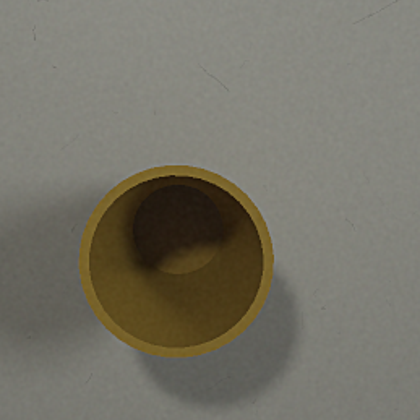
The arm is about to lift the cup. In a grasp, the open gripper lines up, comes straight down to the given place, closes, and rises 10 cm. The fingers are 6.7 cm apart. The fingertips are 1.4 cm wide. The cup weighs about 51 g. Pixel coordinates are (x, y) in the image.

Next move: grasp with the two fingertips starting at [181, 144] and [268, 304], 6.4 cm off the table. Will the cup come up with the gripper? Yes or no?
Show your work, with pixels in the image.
Way in: clear.
The fingers overlap it by 2.2 cm from their tips.
Width at the pads: 6.1 cm
Once gripped, the pads press on it about 20° from head-on.
Weight: about 51 g
Center of mass: [177, 242], 2.1 cm horizontally from the middle of where it's gripped
The pads can hold that.
Answer: Yes
